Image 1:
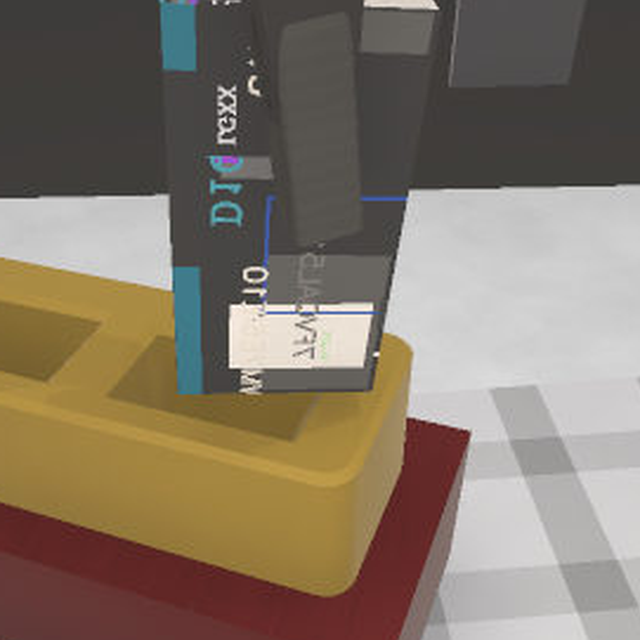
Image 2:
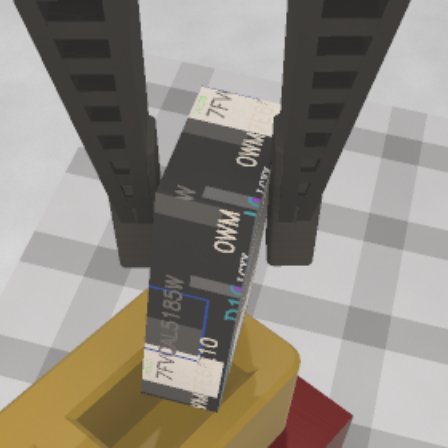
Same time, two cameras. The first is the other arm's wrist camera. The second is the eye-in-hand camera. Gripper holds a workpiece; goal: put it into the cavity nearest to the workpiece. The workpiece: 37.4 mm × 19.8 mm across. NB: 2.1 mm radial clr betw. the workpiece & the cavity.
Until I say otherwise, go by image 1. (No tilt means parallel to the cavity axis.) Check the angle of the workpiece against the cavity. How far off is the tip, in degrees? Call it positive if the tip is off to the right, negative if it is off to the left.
-5°
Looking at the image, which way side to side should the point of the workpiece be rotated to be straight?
Right
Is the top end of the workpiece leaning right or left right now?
Right
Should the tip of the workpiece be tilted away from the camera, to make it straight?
No
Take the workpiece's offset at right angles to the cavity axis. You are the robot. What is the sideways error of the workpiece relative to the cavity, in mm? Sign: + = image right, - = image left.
+11.2 mm
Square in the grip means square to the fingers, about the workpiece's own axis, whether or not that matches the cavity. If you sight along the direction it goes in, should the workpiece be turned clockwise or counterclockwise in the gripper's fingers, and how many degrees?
Counterclockwise, 14 degrees
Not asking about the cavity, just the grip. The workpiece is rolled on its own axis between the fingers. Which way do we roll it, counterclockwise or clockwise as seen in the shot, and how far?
Counterclockwise, 14°
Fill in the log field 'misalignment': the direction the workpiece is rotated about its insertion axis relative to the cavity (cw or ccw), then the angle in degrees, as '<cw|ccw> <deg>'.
ccw 27
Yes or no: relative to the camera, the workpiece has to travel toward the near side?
No
